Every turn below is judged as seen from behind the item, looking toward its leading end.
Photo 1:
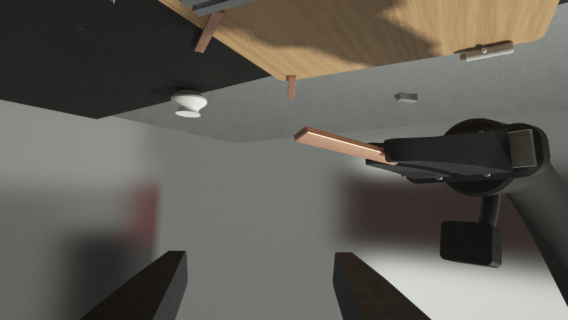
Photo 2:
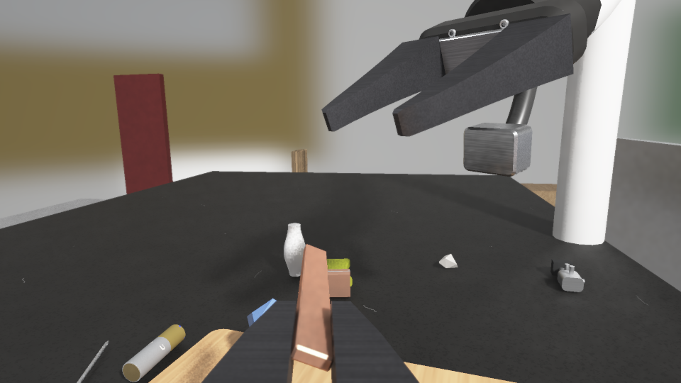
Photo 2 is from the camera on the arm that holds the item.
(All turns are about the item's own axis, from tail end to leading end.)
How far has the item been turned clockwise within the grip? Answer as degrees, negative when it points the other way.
+20.8
